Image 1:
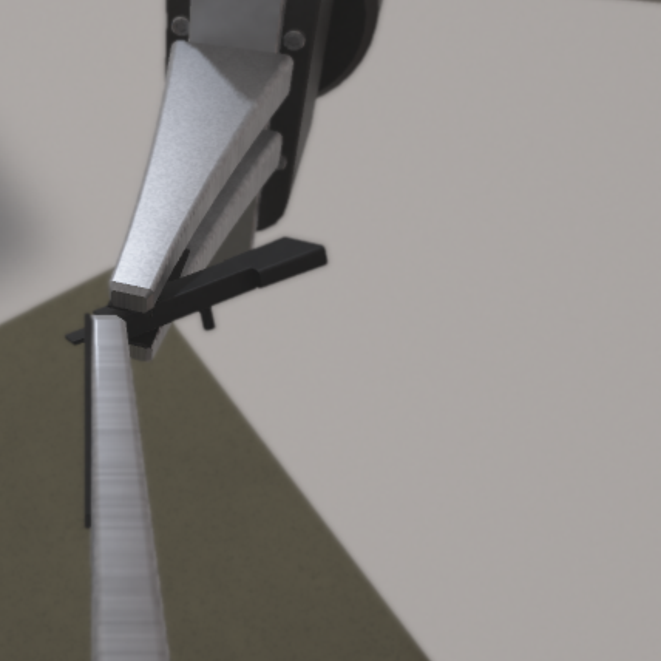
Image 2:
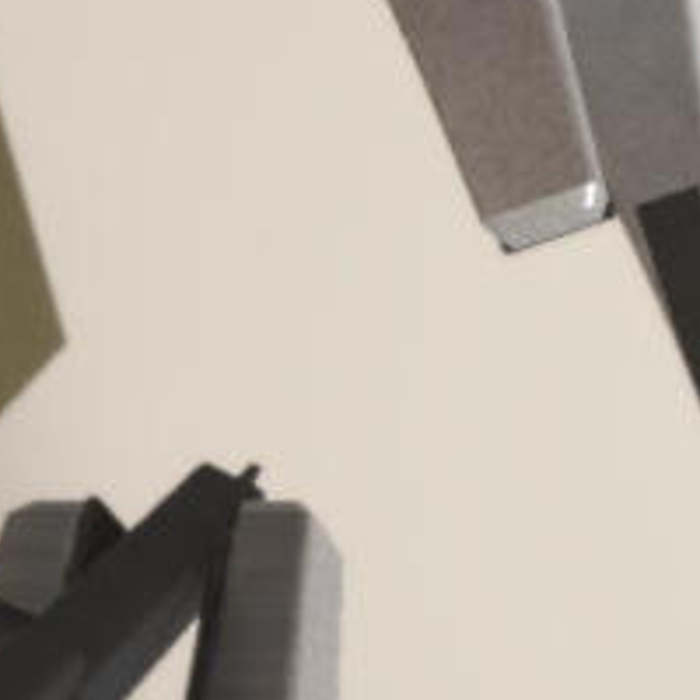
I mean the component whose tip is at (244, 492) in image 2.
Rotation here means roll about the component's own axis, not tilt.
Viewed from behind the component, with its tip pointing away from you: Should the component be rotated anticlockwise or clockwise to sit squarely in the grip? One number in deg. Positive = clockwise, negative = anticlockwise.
-29
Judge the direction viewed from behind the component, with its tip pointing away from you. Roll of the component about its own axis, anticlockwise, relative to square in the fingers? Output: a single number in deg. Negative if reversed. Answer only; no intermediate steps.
-29
